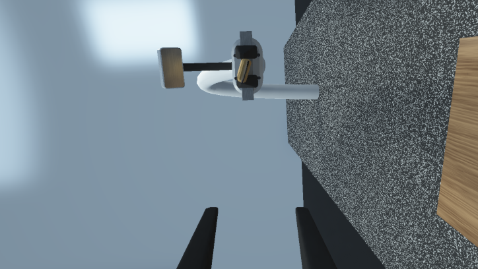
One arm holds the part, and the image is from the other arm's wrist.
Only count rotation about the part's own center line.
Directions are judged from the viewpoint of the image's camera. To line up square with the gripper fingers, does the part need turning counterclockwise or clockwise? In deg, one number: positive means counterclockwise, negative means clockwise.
18

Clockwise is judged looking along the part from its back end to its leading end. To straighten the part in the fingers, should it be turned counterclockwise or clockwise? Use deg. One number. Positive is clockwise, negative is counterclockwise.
18

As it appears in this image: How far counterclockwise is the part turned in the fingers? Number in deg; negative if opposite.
-18

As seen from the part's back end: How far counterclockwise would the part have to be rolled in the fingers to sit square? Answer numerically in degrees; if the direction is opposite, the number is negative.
-18
